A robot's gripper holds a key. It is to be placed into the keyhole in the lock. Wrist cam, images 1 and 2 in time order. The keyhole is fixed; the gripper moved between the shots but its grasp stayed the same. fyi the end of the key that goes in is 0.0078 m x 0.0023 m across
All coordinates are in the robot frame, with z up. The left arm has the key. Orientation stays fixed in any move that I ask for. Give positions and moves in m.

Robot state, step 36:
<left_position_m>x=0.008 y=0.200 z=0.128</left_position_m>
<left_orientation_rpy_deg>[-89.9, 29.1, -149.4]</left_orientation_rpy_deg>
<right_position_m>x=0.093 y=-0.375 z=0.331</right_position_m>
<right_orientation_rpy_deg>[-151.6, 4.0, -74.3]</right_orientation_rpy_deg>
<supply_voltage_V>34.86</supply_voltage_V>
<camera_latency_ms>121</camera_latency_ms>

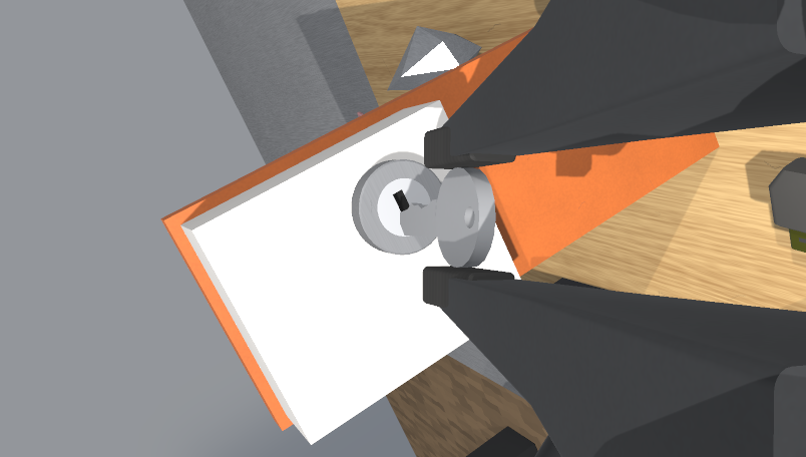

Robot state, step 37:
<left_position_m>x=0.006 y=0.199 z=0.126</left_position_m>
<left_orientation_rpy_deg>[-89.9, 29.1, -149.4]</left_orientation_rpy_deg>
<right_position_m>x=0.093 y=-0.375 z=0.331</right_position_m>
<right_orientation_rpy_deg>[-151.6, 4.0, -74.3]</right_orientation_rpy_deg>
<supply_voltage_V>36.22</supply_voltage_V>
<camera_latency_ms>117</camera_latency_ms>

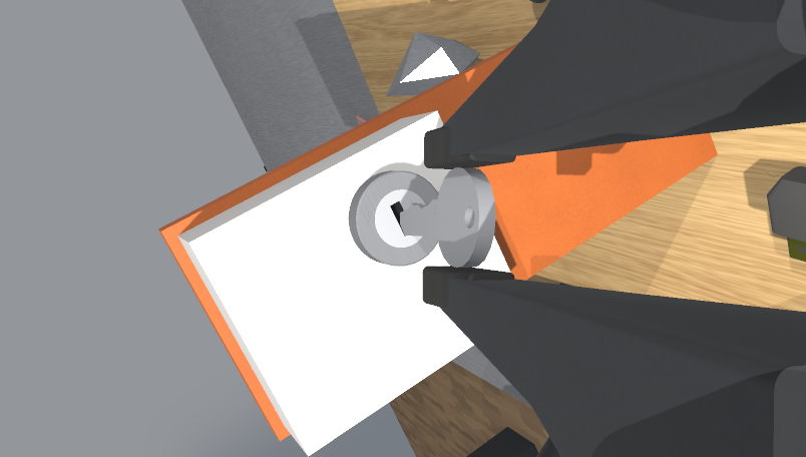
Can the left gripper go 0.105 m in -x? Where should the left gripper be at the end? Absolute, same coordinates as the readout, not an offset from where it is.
x=-0.099 y=0.199 z=0.126
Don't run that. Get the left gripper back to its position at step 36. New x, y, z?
x=0.008 y=0.200 z=0.128
